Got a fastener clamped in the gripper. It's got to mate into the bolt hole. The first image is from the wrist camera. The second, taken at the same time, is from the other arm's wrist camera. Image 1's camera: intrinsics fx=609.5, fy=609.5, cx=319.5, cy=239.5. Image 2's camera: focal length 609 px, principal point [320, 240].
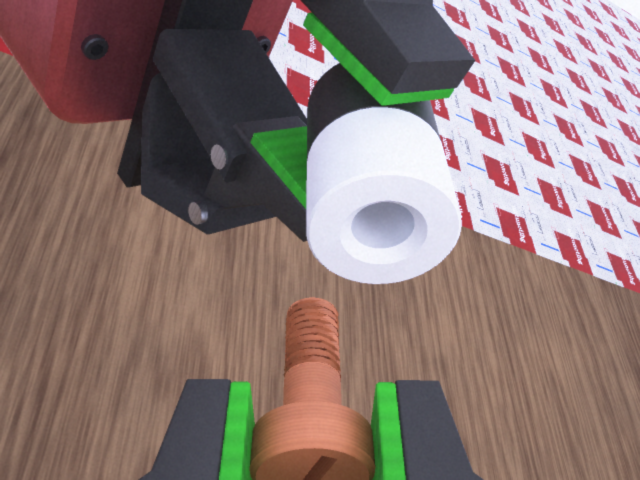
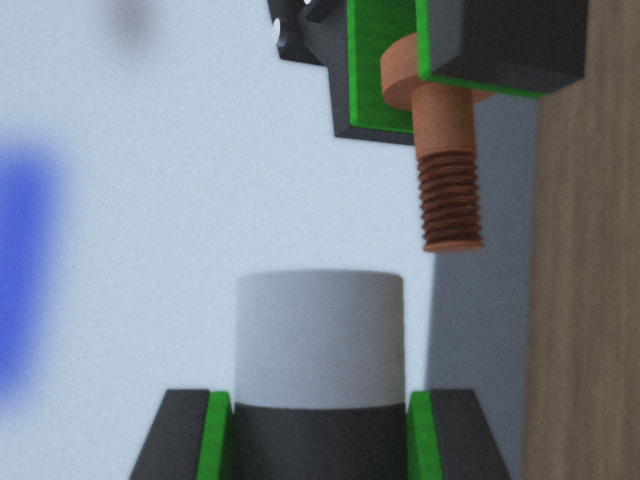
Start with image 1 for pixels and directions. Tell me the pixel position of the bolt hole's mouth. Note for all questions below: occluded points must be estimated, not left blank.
[383, 233]
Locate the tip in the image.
[312, 314]
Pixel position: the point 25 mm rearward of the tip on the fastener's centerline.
[312, 468]
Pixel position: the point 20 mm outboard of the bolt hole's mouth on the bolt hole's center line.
[398, 351]
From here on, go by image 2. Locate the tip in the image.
[453, 249]
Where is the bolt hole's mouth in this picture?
[319, 276]
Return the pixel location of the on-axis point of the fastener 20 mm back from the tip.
[441, 96]
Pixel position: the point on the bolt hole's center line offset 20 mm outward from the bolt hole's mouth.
[319, 129]
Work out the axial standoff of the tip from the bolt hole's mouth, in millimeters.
3 mm
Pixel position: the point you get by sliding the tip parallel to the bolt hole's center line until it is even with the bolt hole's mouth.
[453, 274]
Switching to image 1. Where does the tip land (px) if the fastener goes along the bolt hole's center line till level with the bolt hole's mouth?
[312, 298]
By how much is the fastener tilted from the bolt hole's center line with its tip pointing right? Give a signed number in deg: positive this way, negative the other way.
-0.2
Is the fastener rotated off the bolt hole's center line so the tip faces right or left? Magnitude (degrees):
left, 0.2°
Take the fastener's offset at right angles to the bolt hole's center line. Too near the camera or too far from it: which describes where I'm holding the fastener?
Too far from it.
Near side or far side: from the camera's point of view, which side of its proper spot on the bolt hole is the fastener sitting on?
Far side
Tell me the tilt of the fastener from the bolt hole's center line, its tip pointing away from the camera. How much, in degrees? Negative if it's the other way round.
3.0
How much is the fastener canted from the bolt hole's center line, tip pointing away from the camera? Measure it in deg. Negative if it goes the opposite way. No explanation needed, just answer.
3.0
